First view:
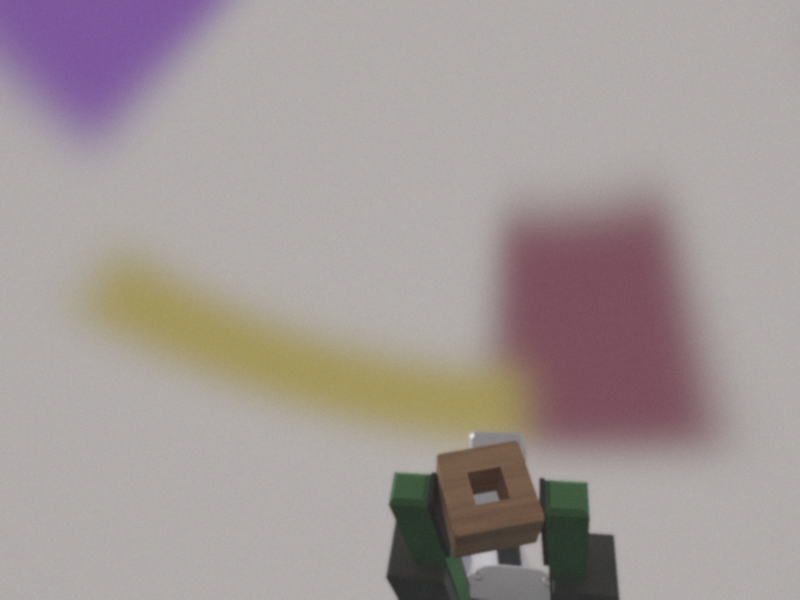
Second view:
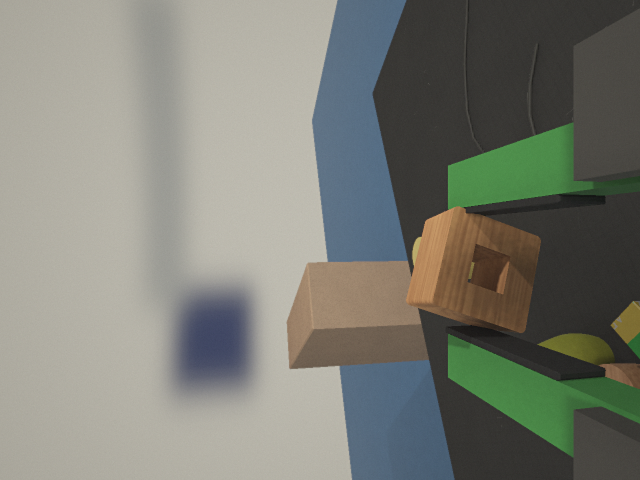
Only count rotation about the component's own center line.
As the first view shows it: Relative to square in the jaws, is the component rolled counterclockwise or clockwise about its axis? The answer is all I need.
counterclockwise

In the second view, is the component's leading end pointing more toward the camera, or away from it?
away
